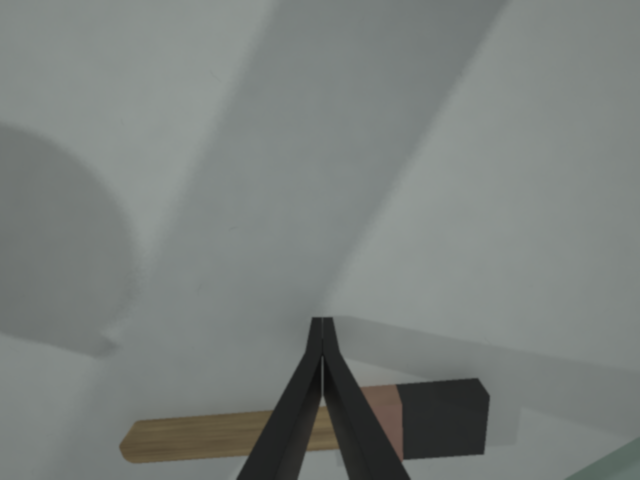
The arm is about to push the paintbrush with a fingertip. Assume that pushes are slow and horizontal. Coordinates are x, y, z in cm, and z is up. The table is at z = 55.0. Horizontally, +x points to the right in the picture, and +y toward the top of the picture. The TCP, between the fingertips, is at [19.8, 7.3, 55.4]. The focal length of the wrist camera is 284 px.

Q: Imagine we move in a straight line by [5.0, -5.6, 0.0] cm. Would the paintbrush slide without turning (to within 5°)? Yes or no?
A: No

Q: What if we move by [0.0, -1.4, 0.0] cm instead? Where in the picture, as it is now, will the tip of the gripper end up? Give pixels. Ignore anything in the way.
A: [322, 360]

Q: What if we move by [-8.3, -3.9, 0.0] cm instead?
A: [171, 396]

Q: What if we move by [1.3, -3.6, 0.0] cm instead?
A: [347, 392]
